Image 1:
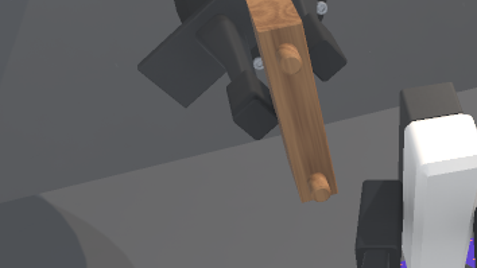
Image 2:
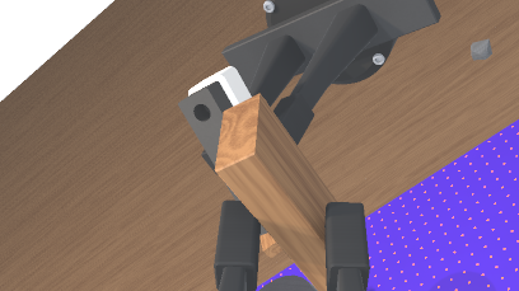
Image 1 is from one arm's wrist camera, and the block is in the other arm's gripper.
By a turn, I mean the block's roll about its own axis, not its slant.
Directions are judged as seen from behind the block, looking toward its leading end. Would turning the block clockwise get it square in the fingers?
Yes

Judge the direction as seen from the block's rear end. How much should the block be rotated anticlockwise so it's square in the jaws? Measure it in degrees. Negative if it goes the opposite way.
-30.8
